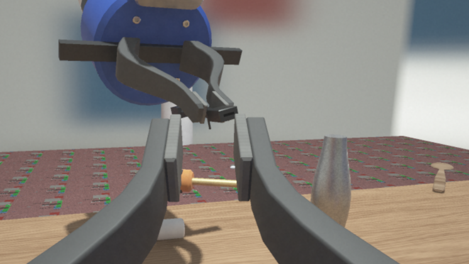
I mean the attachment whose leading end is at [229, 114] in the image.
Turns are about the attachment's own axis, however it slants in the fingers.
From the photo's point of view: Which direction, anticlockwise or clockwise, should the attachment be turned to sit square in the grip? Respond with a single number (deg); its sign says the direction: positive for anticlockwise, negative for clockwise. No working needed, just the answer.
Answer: -11
